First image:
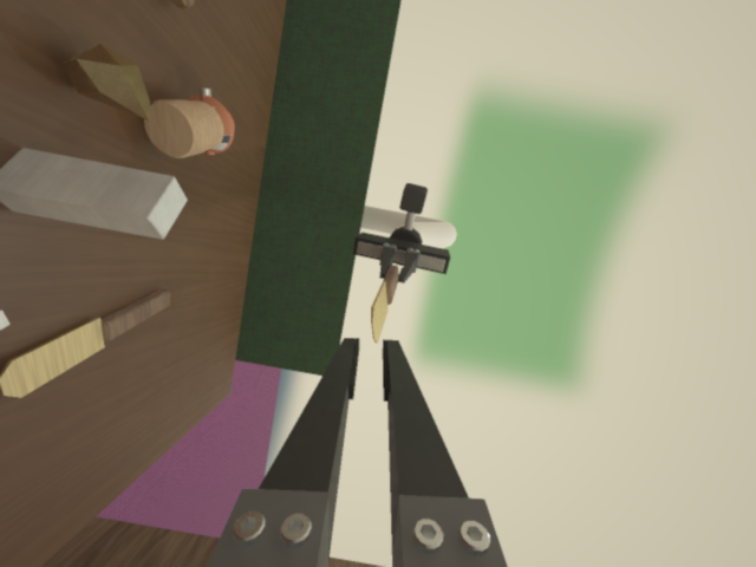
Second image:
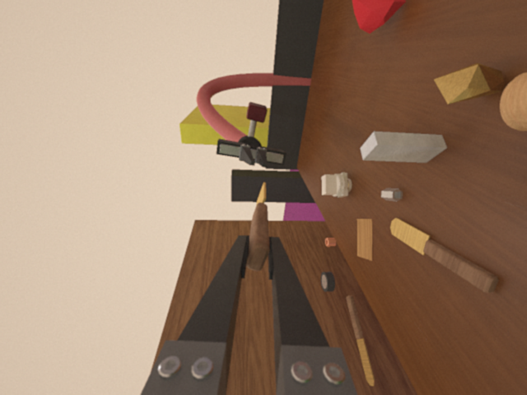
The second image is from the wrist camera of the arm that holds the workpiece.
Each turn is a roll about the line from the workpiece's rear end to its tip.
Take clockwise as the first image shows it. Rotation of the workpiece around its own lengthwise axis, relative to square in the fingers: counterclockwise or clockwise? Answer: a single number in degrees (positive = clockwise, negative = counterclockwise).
-16.3
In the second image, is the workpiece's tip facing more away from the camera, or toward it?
Away
